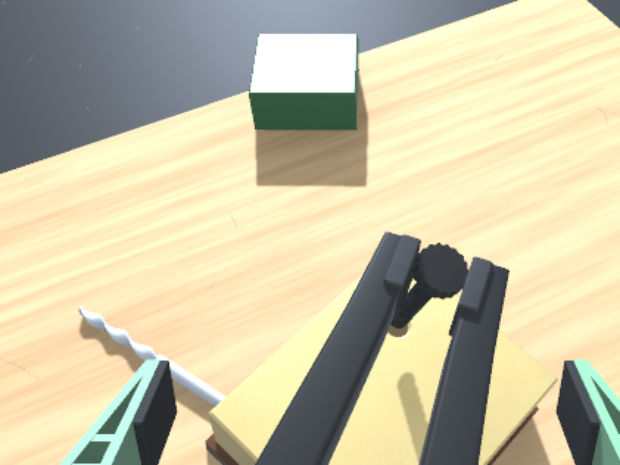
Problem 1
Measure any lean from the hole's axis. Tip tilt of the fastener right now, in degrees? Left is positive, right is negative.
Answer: +11°

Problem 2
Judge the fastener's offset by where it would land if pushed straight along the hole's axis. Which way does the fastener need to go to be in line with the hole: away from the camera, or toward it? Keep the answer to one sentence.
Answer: It needs to go away from the camera.

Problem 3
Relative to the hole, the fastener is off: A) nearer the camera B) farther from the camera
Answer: A
